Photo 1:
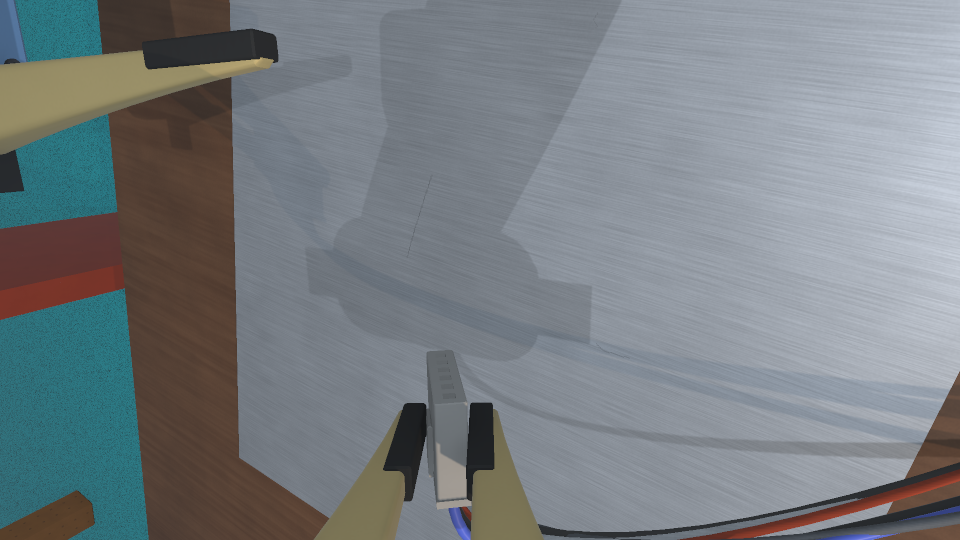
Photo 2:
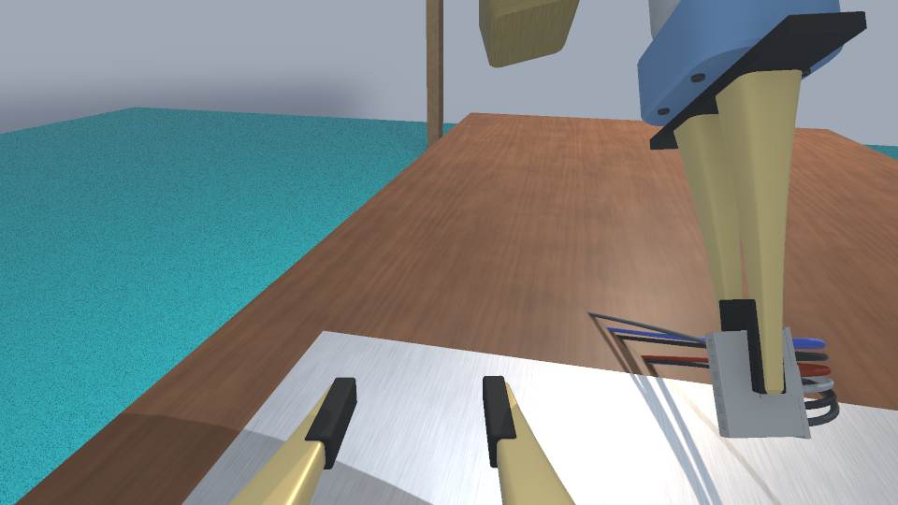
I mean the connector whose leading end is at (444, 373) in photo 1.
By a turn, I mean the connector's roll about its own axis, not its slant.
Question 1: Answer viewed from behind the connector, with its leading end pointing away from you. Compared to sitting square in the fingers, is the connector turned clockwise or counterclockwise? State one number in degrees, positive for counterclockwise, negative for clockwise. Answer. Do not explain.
-9

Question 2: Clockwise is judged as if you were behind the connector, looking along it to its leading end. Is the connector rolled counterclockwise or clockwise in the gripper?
clockwise

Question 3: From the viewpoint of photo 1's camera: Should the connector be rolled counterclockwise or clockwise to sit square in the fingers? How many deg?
9° clockwise
